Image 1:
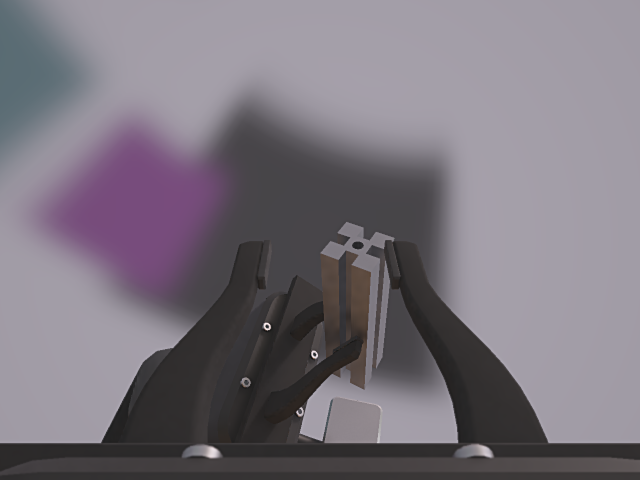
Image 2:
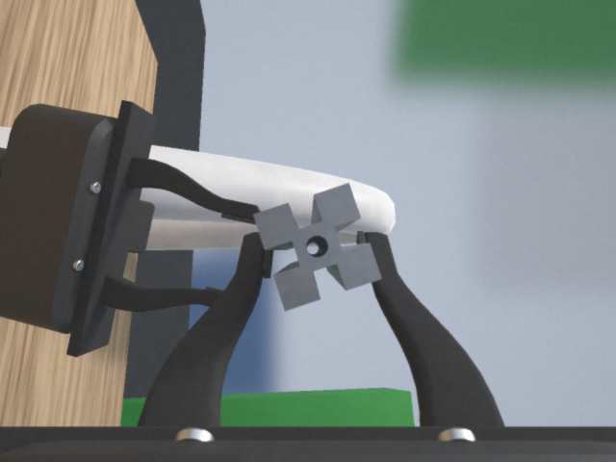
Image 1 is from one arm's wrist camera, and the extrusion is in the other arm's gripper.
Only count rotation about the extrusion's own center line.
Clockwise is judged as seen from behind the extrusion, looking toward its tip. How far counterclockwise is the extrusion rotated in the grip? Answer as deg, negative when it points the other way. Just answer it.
18
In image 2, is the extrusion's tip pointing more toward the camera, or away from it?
away
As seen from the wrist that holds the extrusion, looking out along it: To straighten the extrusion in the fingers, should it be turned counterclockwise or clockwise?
clockwise
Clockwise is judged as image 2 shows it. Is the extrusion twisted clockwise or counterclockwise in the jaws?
counterclockwise
